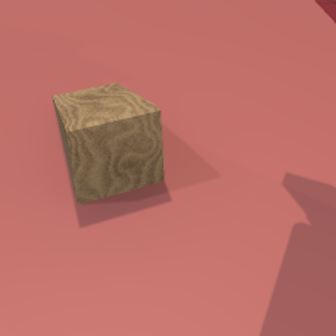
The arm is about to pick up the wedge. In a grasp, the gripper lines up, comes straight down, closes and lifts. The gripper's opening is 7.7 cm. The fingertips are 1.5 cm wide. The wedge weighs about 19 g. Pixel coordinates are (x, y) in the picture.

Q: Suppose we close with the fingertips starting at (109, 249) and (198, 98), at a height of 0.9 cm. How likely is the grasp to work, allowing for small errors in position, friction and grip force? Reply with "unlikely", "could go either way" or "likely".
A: unlikely
